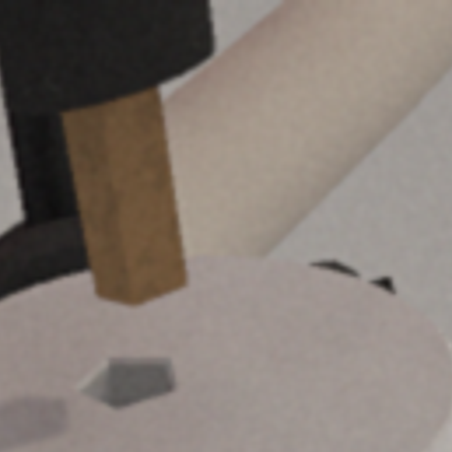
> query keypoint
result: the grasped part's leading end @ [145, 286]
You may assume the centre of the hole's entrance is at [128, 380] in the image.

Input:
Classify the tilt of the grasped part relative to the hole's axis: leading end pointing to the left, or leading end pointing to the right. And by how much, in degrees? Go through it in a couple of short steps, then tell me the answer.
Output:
Leading end at [145, 286]
20 mm back along its center line: [106, 52]
If it were straight, that would be at [136, 52]
The difference has a component of 30.0 px to the left
At about 12.16 px/mm, that's 30.0 / 12.16 = 2.5 mm
Its back end leans asin(2.5 / 20) = 7° that way, so its leading end points to the right
Answer: Right, 7°
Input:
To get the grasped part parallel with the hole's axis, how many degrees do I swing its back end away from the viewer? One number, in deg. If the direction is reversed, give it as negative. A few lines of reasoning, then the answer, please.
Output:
If it were straight, the grasped part would be seen about 64° from end-on
It's seen about 69° from end-on
Its back end leans 69 - 64 = 5° away from the viewer, so its leading end points toward the viewer
Answer: -5
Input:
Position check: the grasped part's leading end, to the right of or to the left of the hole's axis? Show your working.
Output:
Leading end at [145, 286], hole at [128, 380]
Gap along the axis ≈ 9.3 mm
Pushed straight in, it lands at [149, 379]
Its miss has a component of 20.7 px to the right
Scale that way ≈ 10.47 px/mm
Offset = 20.7 / 10.47 = 2.0 mm
Answer: Right
